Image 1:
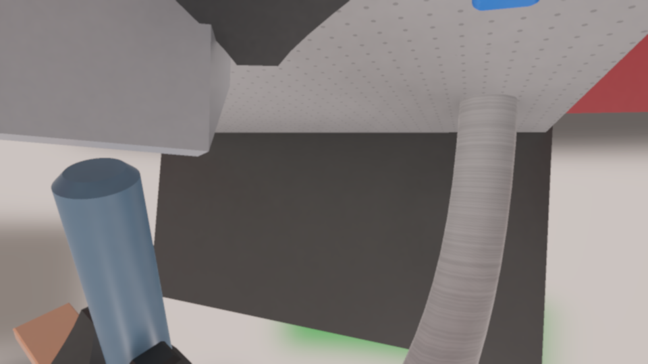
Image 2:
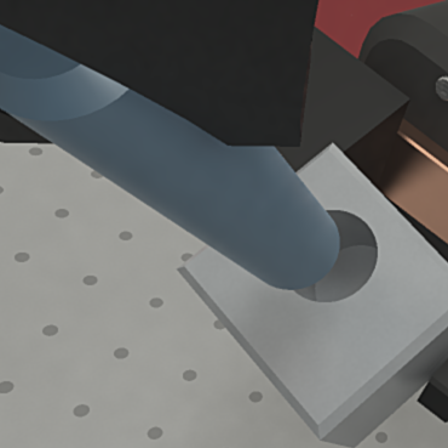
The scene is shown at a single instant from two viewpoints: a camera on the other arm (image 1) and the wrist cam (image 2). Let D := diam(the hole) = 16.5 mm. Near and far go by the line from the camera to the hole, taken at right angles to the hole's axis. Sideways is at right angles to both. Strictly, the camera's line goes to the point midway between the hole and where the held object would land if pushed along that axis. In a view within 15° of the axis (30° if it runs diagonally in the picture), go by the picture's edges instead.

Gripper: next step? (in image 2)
Swing the gripped object's tail end 3 degrees to the left and 4 degrees toward the top of the picture, pivoting on its tip. Shift the gripped object 3.0 mm toward the top of the picture. Then slide it straight in.
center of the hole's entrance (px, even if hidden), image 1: (68, 111)
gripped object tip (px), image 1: (95, 169)
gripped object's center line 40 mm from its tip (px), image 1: (134, 327)
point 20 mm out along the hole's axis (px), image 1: (85, 219)
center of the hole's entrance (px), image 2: (329, 255)
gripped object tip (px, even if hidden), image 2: (297, 248)
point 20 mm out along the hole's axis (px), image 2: (281, 204)
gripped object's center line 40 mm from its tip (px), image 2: (155, 119)
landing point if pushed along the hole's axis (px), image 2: (322, 272)
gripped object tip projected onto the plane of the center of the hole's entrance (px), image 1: (86, 107)
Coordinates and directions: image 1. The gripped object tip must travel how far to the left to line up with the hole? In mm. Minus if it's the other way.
2.6
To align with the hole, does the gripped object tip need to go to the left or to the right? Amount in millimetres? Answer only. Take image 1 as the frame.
left, 2.6 mm
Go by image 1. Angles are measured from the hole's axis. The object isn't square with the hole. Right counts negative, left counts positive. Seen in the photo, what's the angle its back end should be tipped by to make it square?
5°
